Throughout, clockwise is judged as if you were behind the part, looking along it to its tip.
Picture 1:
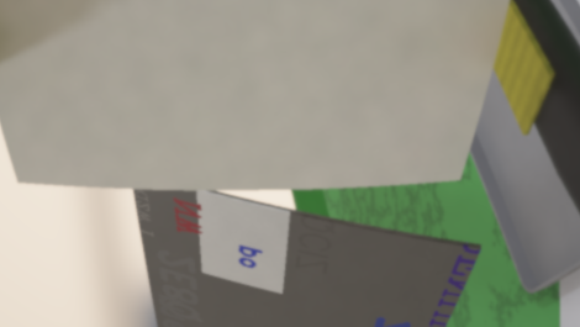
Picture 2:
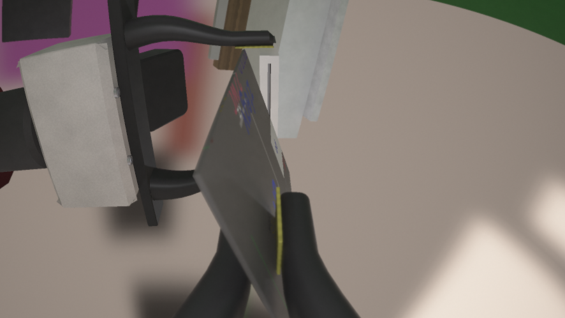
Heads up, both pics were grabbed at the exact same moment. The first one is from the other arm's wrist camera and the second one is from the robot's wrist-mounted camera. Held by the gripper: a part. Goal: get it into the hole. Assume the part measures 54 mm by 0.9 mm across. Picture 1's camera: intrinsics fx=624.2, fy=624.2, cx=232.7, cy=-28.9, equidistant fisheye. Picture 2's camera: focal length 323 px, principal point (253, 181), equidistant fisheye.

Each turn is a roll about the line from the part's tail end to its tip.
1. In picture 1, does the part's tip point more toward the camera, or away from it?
toward
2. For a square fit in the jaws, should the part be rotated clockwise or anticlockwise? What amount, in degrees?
19° clockwise
